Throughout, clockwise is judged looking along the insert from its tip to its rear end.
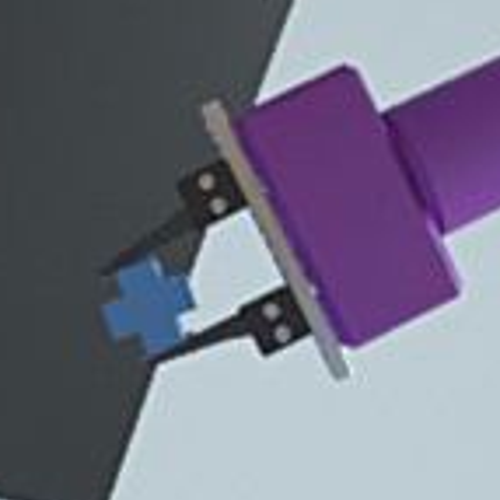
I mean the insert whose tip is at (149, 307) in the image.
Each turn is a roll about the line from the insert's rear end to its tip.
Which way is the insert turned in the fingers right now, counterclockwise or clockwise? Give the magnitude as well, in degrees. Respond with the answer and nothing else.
Clockwise, 5°
